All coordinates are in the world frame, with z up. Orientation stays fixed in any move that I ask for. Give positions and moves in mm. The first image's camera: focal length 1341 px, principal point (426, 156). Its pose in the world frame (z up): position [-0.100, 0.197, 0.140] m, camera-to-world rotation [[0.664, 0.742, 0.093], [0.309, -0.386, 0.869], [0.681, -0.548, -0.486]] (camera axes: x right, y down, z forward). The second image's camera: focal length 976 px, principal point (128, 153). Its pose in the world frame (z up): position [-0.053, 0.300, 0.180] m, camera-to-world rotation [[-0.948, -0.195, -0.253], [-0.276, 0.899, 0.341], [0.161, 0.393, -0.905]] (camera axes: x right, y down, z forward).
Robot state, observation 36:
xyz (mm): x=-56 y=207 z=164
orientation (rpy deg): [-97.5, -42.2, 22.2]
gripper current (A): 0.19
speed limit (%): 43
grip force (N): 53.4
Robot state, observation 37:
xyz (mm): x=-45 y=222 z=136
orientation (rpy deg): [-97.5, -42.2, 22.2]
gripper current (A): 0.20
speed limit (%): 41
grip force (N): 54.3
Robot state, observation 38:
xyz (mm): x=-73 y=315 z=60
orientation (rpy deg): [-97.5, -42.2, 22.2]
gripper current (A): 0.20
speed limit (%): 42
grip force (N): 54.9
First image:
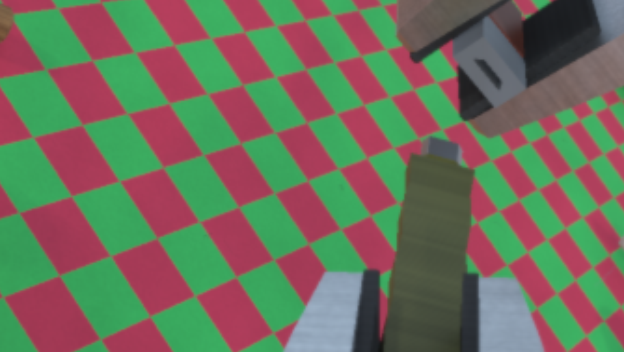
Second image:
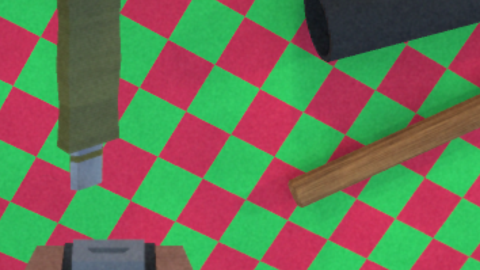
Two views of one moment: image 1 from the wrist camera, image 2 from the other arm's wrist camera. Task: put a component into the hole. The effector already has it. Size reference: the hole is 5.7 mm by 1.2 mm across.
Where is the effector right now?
x=-73 y=315 z=60

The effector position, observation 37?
x=-45 y=222 z=136

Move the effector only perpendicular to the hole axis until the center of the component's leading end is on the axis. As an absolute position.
x=-75 y=316 z=70

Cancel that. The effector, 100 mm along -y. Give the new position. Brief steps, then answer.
Now at x=-73 y=315 z=60
Move by x=0 y=-100 z=0
x: -73 + 0 = -73
y: 315 - 100 = 215
z: 60 + 0 = 60
=> x=-73 y=215 z=60
